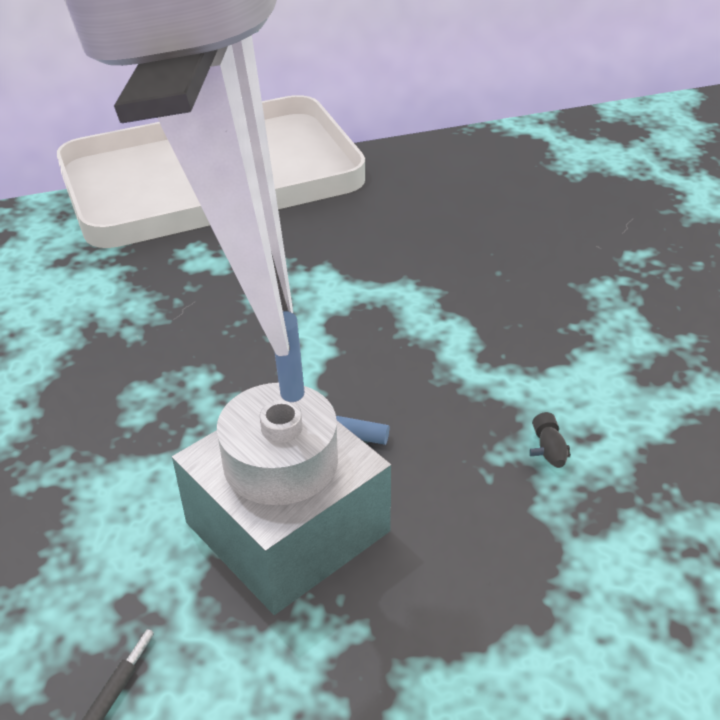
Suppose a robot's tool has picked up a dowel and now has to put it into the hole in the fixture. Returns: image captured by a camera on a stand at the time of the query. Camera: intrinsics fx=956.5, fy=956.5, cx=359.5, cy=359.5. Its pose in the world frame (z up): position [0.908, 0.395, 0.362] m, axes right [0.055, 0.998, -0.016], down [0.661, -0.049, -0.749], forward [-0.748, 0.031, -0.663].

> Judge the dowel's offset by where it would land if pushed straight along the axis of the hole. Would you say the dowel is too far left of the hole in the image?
No
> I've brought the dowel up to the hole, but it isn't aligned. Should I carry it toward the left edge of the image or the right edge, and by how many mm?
The left edge, 6 mm
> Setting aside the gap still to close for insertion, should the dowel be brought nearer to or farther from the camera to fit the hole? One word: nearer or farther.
farther
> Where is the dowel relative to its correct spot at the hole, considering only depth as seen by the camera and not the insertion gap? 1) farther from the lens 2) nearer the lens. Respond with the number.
2
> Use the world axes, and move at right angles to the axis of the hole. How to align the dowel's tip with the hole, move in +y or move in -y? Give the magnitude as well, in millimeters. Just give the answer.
-y, 6 mm
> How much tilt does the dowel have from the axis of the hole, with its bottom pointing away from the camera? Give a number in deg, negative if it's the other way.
8
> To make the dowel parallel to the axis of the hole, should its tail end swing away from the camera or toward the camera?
away
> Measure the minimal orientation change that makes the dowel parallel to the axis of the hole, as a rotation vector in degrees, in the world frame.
[-1, -8, 0]
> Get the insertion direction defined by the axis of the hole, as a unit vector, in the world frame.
[0.00, 0.00, -1.00]
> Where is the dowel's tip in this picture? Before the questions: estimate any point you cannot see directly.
(292, 392)
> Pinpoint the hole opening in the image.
(280, 414)
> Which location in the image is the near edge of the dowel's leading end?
(293, 402)
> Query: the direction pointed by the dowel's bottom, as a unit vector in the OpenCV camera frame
[0.02, 0.64, 0.77]
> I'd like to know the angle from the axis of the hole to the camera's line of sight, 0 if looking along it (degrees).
46°
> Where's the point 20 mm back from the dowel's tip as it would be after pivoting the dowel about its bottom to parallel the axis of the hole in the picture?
(289, 357)
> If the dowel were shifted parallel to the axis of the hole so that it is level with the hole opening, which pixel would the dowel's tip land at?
(294, 414)
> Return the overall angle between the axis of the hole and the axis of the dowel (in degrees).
8°
